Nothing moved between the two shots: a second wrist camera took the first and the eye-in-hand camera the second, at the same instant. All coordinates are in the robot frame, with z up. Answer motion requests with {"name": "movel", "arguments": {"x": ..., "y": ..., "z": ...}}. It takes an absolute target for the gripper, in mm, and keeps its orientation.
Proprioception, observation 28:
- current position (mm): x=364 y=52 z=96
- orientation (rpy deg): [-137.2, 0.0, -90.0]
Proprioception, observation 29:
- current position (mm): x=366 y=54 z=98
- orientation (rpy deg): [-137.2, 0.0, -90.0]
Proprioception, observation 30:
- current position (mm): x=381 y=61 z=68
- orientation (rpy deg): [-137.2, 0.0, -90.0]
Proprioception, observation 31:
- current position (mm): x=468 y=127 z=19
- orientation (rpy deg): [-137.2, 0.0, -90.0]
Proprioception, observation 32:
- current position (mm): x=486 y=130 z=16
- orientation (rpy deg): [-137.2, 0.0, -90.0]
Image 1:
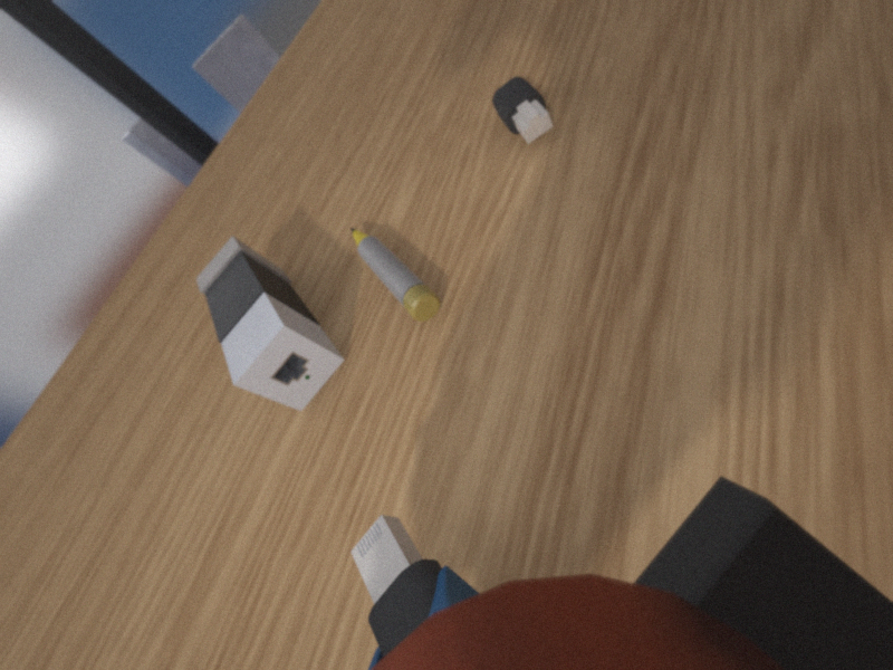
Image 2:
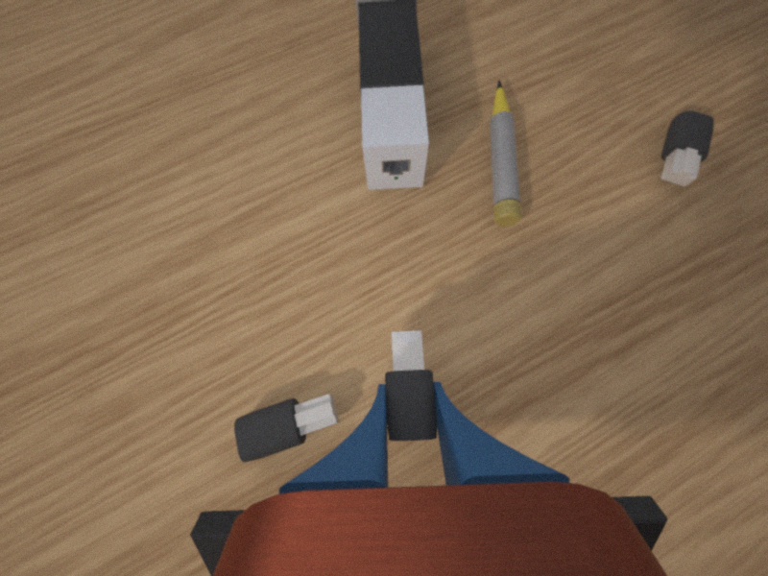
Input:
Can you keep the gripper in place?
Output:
{"name": "movel", "arguments": {"x": 486, "y": 130, "z": 16}}
